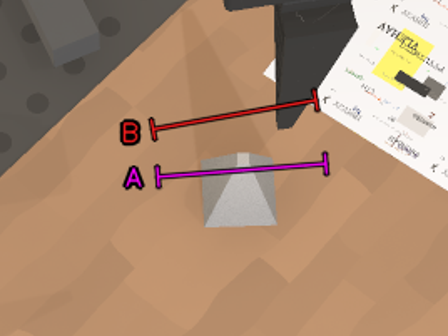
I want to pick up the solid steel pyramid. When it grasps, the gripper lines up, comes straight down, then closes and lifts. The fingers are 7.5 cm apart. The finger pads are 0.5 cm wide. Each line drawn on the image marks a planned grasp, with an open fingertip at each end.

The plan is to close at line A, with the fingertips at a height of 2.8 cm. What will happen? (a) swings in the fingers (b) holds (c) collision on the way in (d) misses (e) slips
b
